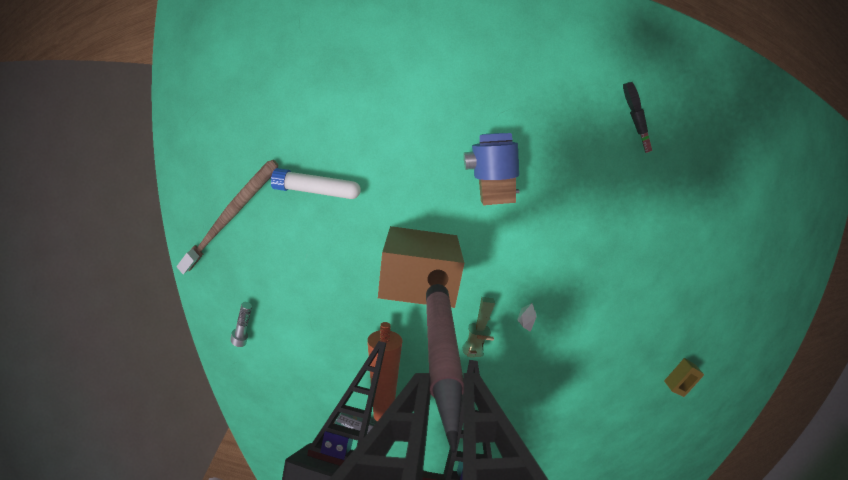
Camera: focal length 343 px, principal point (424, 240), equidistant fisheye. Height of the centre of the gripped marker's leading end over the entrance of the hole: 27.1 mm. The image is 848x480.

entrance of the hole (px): (437, 279)
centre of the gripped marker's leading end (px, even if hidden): (437, 293)
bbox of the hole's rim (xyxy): [427, 269, 448, 288]
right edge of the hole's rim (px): (448, 278)
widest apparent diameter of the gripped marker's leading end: 19 px
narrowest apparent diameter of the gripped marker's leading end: 16 px
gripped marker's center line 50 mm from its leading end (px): (443, 352)
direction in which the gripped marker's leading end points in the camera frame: [-0.01, -0.31, 0.95]
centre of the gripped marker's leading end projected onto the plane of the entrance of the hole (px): (435, 270)
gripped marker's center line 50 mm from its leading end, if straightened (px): (441, 356)
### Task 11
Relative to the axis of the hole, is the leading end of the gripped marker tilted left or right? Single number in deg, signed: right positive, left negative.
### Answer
-1
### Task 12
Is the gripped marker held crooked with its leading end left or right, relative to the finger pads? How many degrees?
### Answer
left, 6°
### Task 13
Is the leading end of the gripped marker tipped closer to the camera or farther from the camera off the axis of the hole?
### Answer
farther
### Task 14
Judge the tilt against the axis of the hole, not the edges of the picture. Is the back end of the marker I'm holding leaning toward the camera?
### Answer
Yes.
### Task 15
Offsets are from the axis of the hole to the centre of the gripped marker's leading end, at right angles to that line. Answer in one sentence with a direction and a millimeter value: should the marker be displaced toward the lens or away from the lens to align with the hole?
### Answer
It should be displaced 5.6 mm away from the lens.
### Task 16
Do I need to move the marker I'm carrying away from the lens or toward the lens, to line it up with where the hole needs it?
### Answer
I need to move it away from the lens.
